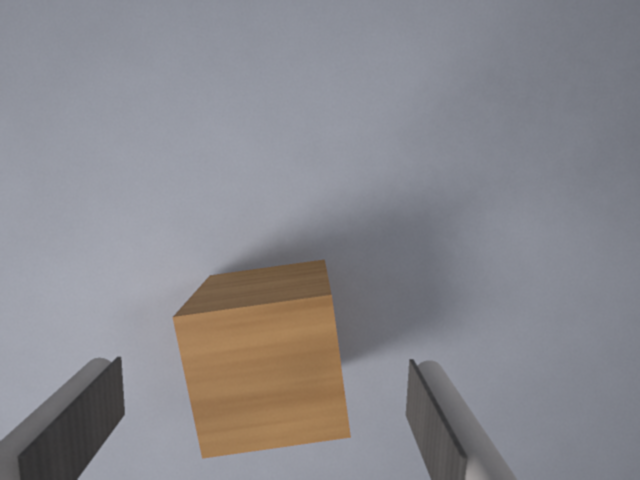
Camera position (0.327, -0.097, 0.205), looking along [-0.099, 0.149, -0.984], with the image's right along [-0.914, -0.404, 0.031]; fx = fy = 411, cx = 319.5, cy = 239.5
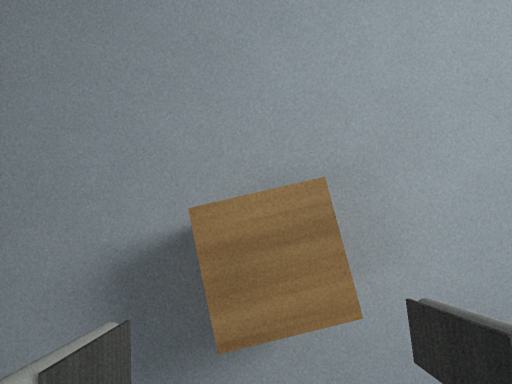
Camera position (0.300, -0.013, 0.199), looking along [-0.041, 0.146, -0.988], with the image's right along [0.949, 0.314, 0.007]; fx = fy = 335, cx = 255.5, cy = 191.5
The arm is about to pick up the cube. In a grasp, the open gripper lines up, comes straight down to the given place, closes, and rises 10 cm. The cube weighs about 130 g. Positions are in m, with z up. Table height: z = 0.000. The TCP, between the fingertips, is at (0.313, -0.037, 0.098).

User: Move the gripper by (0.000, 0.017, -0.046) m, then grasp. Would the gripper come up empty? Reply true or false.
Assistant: false

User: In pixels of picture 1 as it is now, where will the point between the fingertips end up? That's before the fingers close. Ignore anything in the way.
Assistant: (262, 361)
